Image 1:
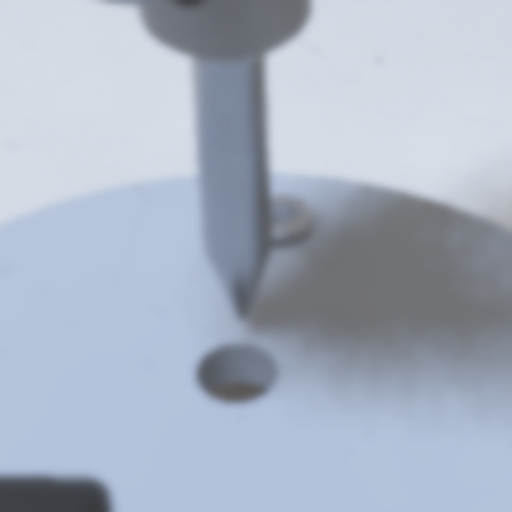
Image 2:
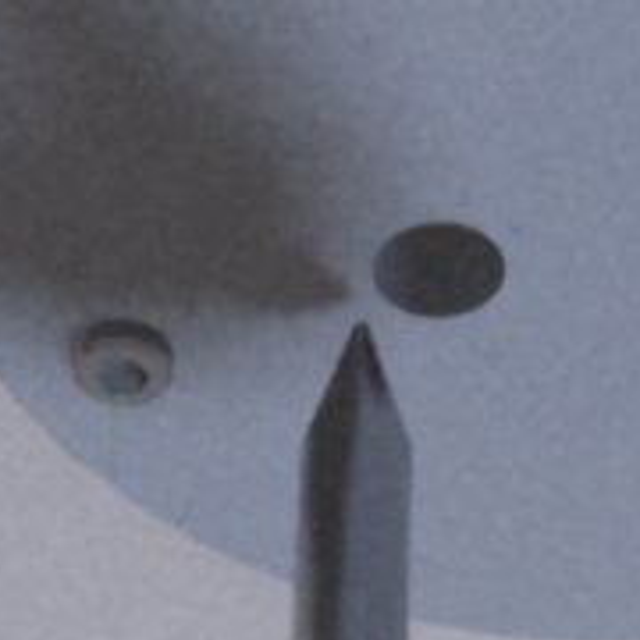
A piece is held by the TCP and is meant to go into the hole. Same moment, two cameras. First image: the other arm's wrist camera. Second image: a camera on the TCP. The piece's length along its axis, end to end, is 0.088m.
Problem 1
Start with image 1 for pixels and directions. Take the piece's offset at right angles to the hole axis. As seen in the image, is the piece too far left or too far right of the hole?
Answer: Too far right

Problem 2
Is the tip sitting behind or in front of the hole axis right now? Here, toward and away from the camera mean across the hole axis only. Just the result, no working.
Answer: behind

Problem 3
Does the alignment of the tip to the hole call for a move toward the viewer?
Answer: yes

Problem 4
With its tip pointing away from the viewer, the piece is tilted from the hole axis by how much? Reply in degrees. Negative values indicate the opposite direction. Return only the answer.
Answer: 0

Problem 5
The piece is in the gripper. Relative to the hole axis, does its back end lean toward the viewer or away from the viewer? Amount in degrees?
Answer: 0°

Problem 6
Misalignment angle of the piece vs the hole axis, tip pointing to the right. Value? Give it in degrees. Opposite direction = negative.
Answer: 0
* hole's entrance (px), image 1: (236, 373)
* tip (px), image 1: (241, 317)
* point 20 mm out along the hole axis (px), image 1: (225, 202)
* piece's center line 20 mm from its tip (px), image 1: (232, 142)
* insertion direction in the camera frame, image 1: [-0.01, 0.64, 0.77]
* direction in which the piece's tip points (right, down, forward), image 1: [-0.02, 0.64, 0.77]
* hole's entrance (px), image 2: (439, 271)
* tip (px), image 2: (361, 327)
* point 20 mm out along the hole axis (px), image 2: (436, 562)
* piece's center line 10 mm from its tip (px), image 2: (355, 469)
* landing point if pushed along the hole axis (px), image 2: (361, 298)
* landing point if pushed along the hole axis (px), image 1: (242, 334)
